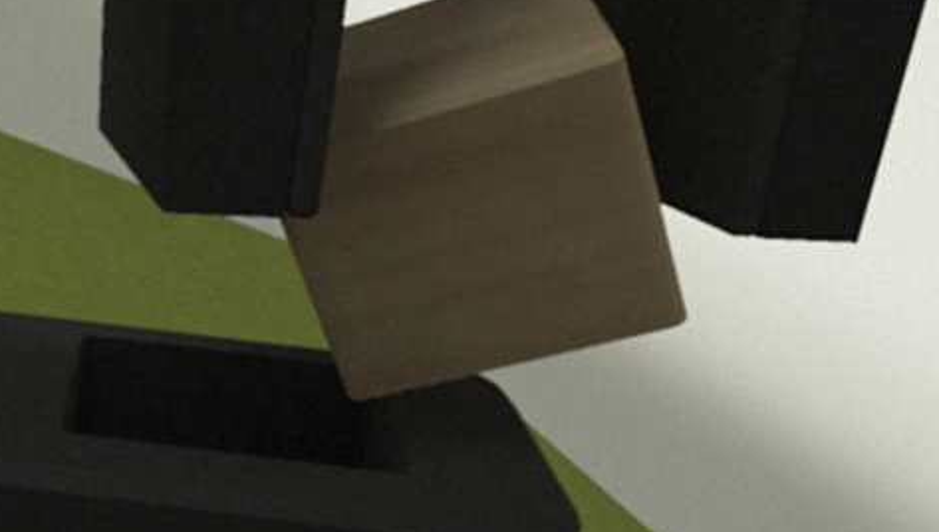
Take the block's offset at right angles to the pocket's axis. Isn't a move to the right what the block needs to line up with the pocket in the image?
No
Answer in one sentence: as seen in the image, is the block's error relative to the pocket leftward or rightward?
Its error is rightward.
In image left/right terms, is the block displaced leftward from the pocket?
No
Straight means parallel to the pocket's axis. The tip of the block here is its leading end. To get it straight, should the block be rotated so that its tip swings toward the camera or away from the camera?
Toward the camera
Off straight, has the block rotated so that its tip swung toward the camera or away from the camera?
Away from the camera
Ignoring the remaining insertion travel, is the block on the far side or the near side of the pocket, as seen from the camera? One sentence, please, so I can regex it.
It is on the far side.
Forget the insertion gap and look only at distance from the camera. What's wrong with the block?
Too far from the camera.
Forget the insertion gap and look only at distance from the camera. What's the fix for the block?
Move it toward the camera.
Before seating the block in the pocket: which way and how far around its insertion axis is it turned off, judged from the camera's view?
clockwise 5°
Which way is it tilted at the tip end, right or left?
right
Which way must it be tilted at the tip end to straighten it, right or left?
left
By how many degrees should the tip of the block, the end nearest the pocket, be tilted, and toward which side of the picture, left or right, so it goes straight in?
23° to the left
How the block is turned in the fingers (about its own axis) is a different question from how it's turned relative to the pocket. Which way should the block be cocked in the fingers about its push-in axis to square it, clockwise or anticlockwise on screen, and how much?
anticlockwise, 17°
